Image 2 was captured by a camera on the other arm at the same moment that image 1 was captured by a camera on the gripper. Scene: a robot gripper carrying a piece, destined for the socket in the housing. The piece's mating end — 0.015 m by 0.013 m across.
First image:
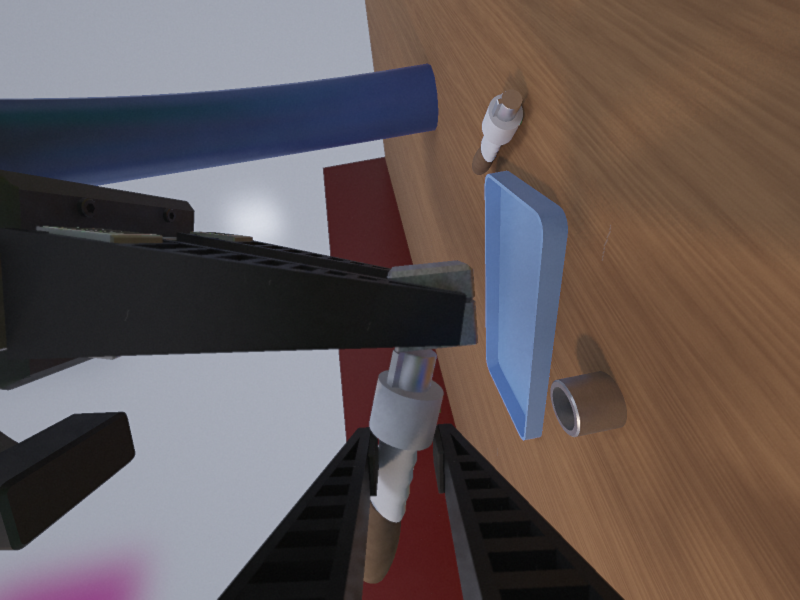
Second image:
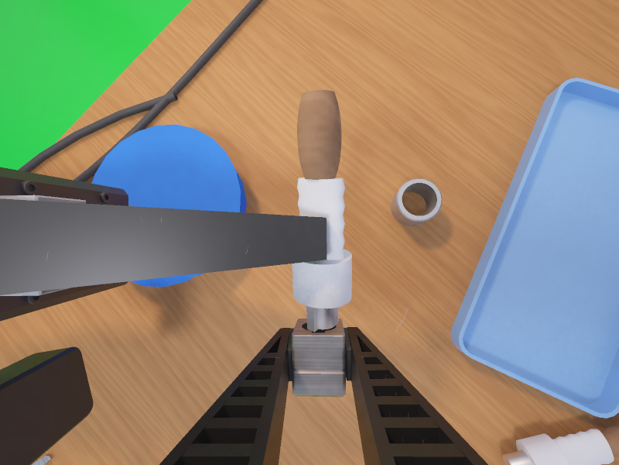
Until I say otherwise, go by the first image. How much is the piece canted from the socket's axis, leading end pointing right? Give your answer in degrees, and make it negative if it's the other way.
+17
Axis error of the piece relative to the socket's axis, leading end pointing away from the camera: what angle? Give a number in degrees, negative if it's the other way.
+1
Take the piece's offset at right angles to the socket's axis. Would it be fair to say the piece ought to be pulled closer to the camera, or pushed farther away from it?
pulled
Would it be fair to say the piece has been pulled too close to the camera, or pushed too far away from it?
pushed
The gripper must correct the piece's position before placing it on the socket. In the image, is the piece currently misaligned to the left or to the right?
To the left
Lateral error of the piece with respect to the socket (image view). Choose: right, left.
Left
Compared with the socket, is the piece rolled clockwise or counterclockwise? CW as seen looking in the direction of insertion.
Clockwise
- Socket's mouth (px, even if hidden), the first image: (433, 339)
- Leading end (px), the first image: (417, 350)
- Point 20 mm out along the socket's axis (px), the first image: (439, 397)
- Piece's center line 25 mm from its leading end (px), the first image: (403, 419)
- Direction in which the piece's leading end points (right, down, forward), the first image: [0.19, -0.97, -0.16]
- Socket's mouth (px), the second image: (319, 325)
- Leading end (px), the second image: (322, 320)
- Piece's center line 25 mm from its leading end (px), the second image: (321, 263)
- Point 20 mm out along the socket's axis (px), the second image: (318, 278)
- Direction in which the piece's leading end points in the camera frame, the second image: [0.03, 0.97, 0.26]
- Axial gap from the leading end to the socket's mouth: 3.7 mm
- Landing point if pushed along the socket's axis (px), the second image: (322, 329)
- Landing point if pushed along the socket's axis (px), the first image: (416, 339)
